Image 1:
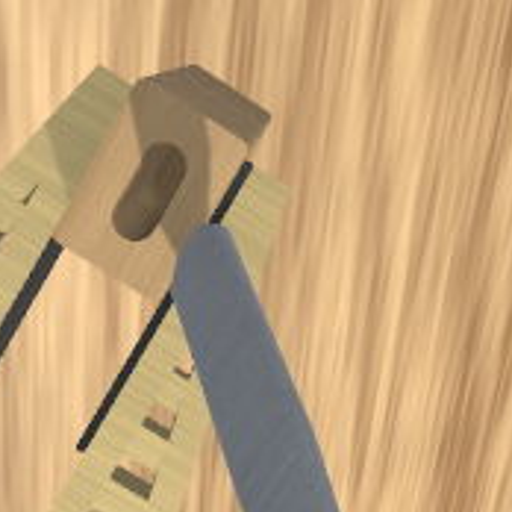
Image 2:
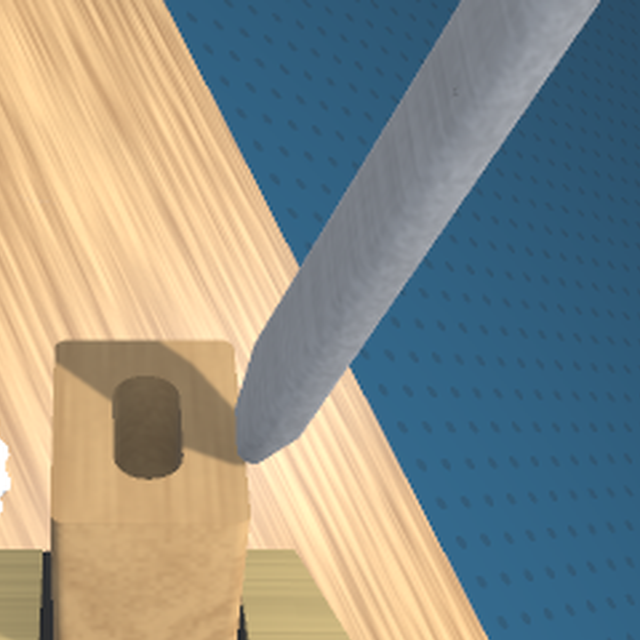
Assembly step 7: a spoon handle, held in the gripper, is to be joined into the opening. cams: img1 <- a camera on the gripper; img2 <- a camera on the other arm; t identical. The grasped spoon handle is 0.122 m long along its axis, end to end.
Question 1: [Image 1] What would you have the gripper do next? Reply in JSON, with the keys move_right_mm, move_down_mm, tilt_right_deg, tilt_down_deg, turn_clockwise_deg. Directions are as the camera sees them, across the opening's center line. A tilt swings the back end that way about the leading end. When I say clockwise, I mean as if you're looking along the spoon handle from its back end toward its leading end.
{"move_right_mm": -4.1, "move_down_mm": -4.7, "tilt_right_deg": -13, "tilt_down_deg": -16, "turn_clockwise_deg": 0}
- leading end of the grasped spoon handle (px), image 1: x=194, y=246
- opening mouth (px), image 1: x=149, y=192
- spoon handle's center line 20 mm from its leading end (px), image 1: x=230, y=342
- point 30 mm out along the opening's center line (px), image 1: x=103, y=231
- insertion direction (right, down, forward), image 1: [0.01, -0.36, 0.93]
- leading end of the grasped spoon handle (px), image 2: x=248, y=432
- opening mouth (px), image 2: x=147, y=425
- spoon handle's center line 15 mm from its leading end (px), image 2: x=369, y=244
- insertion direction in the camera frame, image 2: [0.00, 0.66, 0.75]
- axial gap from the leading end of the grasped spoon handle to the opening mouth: 1.0 mm
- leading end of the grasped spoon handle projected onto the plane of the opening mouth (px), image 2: x=247, y=445
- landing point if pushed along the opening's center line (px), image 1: x=195, y=244
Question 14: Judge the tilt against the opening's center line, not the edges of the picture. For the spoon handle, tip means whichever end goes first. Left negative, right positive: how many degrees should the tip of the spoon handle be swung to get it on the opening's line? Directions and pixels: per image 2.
20°
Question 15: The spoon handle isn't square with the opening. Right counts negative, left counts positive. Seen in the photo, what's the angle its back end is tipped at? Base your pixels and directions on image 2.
-20°
